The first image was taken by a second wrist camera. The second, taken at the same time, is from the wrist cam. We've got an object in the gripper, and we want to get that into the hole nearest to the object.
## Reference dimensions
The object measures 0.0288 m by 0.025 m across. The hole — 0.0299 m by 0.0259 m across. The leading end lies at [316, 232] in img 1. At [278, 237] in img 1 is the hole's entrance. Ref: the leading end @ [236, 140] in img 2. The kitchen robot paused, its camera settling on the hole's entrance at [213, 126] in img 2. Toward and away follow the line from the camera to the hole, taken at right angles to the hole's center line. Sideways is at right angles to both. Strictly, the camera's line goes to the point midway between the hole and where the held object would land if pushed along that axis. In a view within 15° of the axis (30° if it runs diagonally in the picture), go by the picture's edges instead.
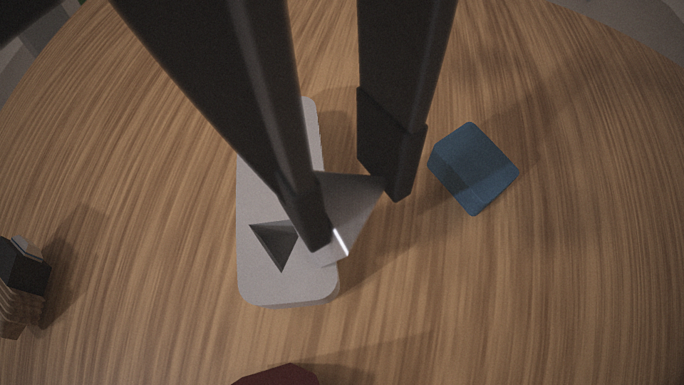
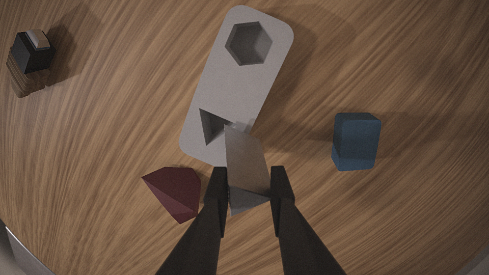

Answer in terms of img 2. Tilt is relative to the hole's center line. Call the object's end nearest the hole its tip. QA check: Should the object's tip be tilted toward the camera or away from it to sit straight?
The tip should be tilted 9° away from the camera.
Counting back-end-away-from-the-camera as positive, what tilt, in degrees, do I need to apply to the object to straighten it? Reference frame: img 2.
-9 degrees
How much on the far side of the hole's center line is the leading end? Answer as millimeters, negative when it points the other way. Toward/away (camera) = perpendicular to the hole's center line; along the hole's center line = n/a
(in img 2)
2
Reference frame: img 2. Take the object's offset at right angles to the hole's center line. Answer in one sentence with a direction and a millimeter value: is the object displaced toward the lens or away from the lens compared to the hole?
It is displaced 2 mm away from the lens.
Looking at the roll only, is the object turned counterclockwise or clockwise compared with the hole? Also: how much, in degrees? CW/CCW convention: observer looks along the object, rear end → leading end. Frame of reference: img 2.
Clockwise, 7°
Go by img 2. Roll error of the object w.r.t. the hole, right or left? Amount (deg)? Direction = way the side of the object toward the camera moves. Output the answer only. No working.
Right, 7°
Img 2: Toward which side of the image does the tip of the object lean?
Left
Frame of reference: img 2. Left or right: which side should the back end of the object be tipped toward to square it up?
Left
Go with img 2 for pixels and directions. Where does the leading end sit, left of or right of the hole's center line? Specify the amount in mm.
Right, 19 mm
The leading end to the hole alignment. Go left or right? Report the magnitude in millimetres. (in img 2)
Left, 19 mm
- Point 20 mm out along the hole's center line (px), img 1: [268, 224]
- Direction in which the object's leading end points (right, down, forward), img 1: [-0.24, 0.31, 0.92]
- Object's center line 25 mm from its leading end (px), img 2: [239, 164]
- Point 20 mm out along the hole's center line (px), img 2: [207, 137]
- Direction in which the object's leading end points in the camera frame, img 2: [-0.11, -0.58, 0.81]
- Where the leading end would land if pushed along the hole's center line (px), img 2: [237, 137]
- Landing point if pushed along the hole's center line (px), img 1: [317, 235]
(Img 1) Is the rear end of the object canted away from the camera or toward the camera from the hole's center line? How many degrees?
Toward, 14°
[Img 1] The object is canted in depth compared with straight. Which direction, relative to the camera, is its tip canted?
Away from the camera
